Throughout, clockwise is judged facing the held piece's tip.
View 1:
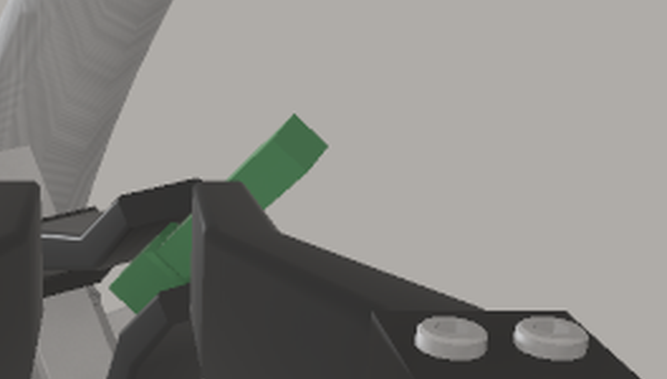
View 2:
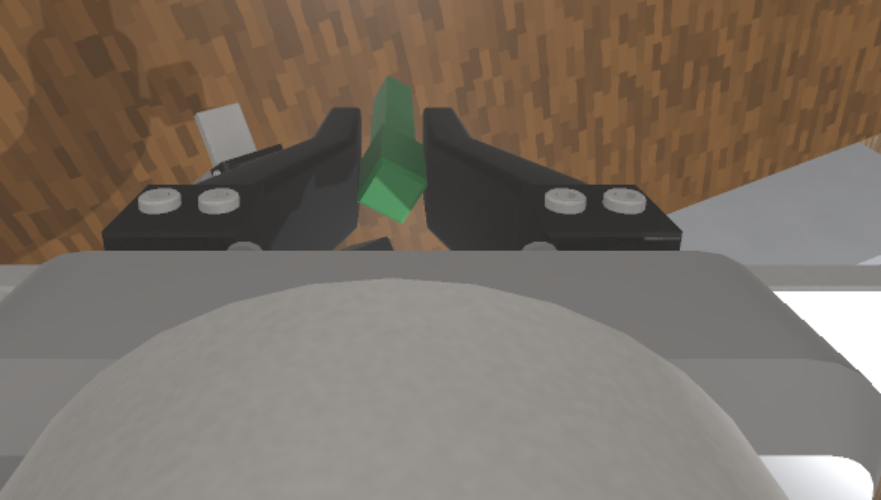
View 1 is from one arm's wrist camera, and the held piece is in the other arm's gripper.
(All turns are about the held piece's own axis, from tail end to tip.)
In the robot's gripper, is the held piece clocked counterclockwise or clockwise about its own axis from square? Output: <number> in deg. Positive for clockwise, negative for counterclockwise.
-29
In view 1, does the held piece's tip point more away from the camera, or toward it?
toward
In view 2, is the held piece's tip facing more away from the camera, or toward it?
away
